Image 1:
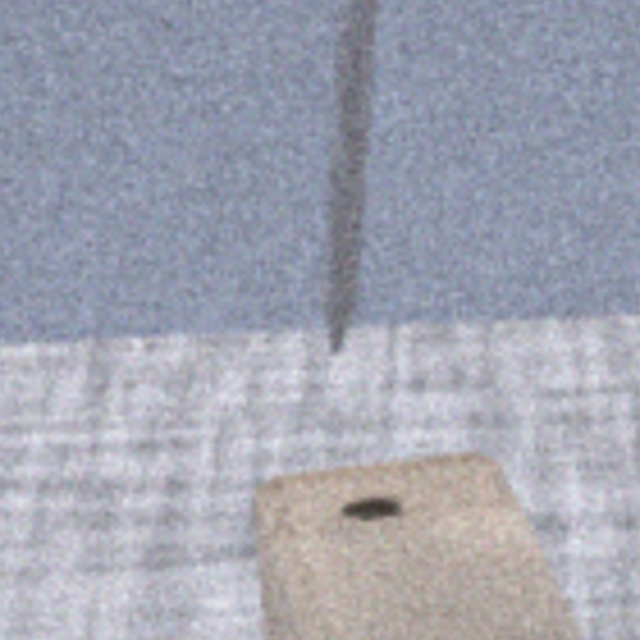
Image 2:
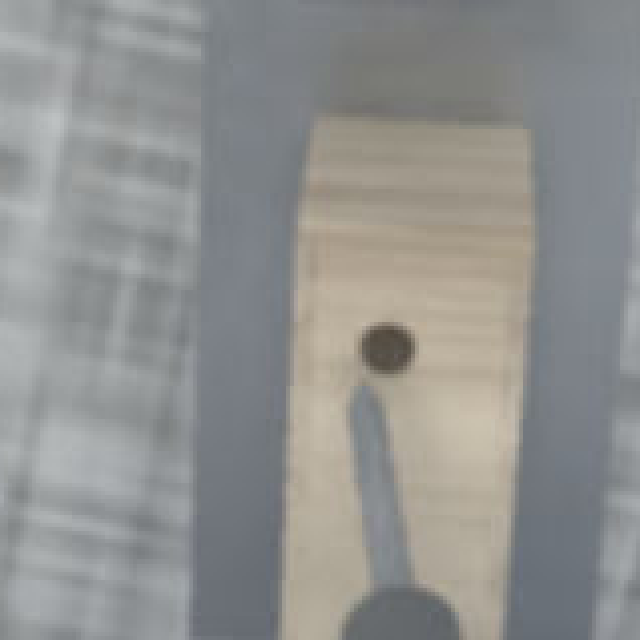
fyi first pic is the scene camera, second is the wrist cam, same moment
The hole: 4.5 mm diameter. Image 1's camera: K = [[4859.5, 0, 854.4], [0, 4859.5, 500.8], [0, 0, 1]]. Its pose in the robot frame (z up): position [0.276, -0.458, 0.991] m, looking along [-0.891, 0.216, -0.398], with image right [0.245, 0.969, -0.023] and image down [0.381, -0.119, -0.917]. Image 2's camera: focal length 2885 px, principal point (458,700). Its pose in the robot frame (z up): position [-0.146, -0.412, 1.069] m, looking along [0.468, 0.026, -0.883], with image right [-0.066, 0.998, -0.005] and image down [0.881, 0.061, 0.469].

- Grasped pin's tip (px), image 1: (335,355)
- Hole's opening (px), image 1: (372,506)
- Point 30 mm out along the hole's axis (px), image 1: (346,130)
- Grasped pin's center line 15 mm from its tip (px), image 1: (347,172)
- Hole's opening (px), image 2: (387,350)
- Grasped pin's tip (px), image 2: (361,382)
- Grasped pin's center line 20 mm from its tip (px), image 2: (381,512)
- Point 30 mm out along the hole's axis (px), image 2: (375,499)
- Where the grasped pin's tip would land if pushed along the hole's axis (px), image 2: (366,329)
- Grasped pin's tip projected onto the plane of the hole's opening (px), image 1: (345,500)

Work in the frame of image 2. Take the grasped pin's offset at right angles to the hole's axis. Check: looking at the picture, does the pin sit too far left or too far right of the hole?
Too far left

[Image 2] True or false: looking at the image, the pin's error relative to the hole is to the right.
False

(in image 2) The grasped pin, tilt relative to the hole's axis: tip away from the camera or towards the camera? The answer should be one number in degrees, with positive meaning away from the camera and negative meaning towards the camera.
-5.7

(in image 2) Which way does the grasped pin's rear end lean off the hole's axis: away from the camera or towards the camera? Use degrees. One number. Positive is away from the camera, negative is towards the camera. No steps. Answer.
+5.7

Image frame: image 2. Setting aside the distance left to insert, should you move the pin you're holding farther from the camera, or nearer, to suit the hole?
Farther

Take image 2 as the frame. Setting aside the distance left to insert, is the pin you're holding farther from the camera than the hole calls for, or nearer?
Nearer

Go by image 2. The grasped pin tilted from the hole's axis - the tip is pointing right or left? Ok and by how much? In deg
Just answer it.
6.6 degrees left

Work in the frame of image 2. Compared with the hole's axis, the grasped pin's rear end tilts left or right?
Right

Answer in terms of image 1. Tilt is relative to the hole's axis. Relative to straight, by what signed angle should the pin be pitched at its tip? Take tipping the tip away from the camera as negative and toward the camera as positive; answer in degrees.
+5.0°
